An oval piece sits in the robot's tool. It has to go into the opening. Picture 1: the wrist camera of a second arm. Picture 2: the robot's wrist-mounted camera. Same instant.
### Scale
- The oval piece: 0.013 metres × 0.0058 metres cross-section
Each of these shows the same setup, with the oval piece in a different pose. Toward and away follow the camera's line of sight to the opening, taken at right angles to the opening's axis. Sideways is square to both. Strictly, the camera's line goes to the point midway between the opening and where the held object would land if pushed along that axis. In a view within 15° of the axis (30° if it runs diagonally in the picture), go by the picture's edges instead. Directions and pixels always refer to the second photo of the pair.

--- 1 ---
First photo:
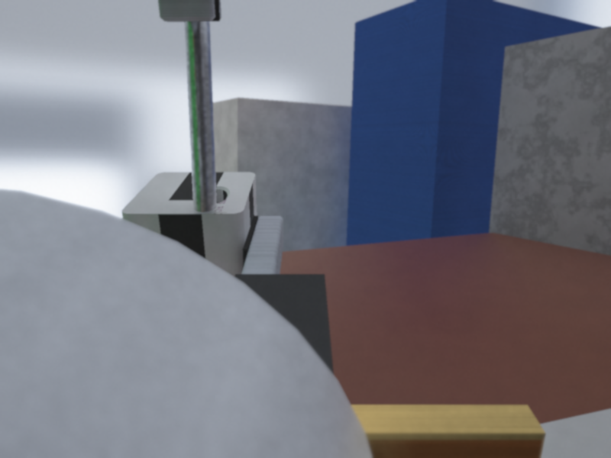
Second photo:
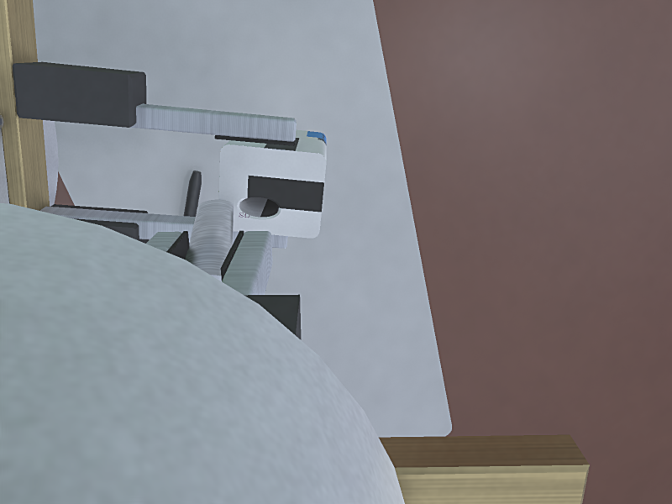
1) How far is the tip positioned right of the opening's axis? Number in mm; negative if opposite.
-13.5

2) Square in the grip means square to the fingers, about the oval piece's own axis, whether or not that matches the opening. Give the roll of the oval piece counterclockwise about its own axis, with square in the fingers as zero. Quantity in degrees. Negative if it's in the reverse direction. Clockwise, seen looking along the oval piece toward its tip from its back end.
0

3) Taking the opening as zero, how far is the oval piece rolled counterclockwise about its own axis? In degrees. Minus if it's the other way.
+6

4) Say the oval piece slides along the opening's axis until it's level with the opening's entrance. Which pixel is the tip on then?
(217, 205)

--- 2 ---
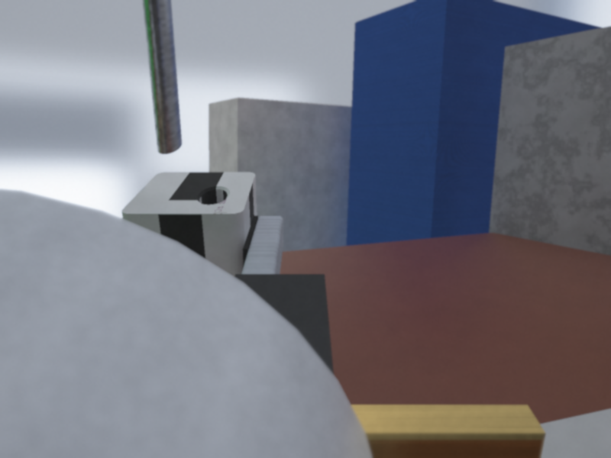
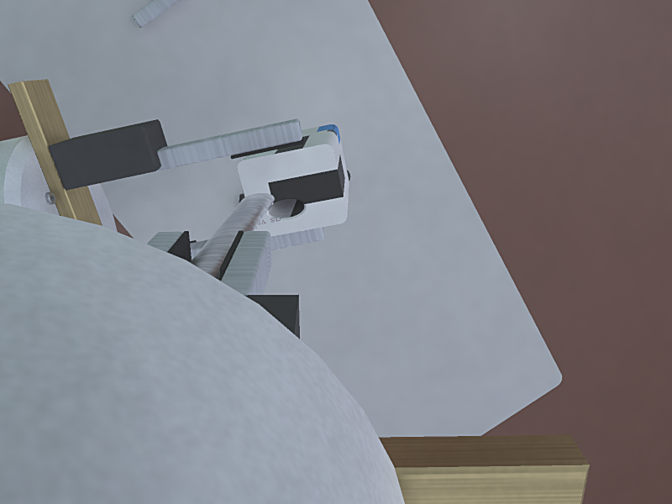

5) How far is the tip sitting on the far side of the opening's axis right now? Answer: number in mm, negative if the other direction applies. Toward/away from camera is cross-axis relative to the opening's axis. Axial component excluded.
-2.6

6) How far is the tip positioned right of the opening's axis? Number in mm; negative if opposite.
-11.0

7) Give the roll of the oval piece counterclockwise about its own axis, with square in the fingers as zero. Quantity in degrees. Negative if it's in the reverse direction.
+13

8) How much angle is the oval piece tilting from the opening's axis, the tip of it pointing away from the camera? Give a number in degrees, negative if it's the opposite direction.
-5

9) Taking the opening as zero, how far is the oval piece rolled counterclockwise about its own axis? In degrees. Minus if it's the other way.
+1

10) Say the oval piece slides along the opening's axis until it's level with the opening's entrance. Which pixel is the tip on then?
(264, 190)

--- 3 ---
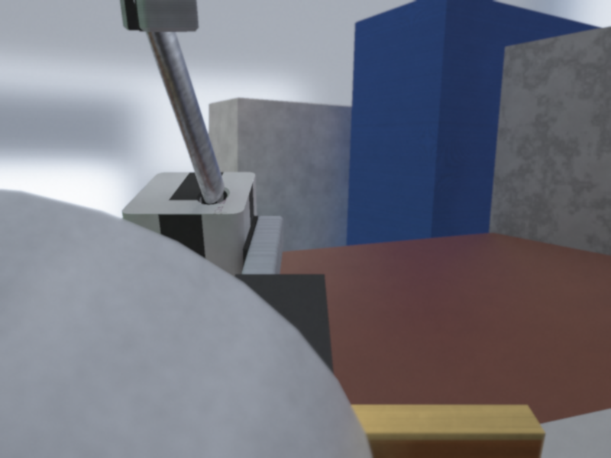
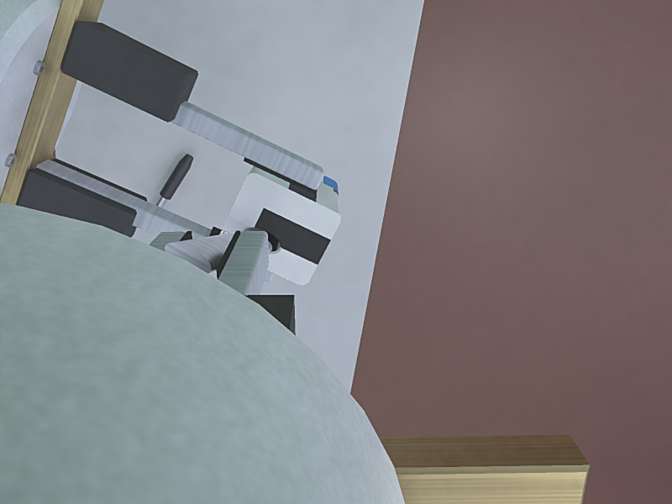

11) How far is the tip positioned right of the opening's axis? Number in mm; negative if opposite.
-1.6

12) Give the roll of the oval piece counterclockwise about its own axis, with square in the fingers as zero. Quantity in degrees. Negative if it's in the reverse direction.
-28

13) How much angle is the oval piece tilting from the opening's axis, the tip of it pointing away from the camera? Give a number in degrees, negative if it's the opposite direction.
+11

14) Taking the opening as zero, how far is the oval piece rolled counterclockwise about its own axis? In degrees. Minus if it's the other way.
-1

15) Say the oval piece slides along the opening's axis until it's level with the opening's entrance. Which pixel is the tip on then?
(257, 239)

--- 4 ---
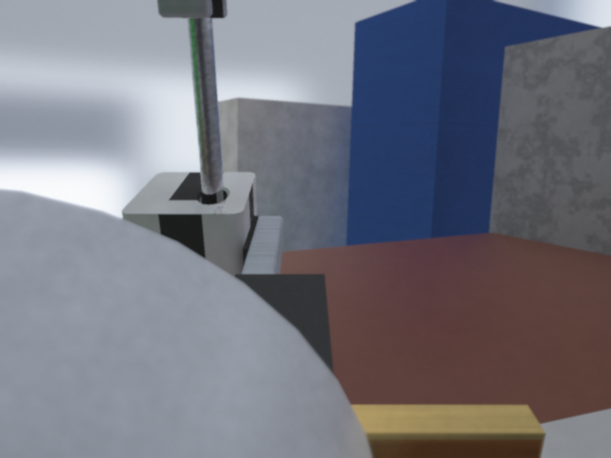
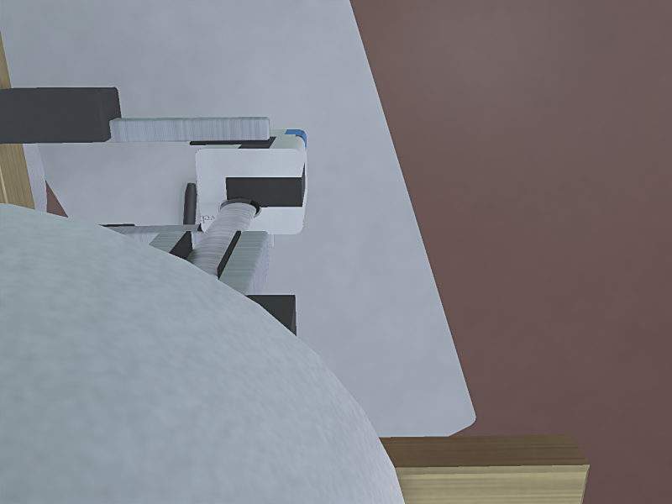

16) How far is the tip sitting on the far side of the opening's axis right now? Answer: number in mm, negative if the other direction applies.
0.0

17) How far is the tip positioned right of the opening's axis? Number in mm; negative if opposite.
0.0

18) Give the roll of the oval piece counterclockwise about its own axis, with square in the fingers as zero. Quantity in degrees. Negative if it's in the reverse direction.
0

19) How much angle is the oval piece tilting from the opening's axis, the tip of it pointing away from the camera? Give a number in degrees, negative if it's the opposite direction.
0

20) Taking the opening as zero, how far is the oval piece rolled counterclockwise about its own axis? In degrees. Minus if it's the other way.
0

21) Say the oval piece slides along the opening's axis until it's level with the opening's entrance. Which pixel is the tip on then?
(239, 208)

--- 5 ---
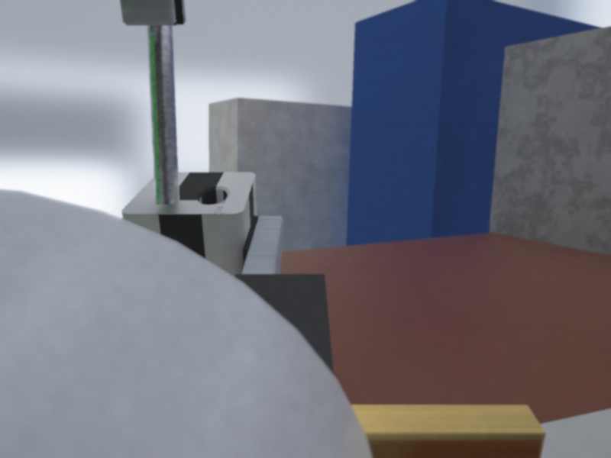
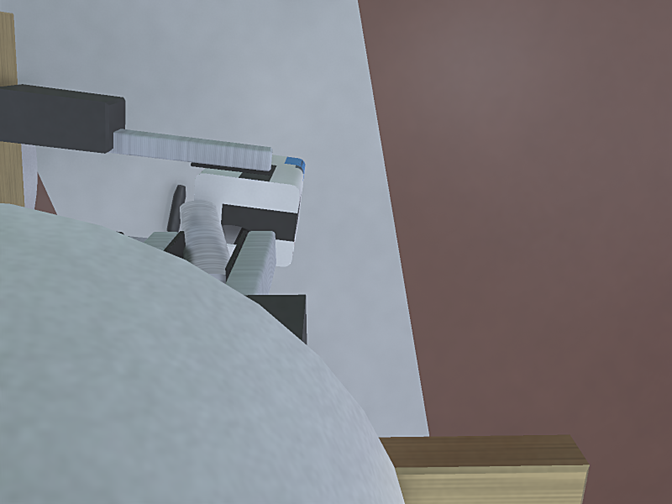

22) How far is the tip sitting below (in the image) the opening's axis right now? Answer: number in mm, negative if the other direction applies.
-11.4

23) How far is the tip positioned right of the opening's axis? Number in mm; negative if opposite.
-11.3

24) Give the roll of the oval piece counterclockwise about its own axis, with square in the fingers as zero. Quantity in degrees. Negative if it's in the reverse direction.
-4

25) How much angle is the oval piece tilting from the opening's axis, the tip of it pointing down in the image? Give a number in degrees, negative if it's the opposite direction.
-2

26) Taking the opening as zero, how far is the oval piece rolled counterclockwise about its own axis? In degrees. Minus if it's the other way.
+4

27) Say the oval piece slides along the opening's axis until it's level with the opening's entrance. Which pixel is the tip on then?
(199, 206)
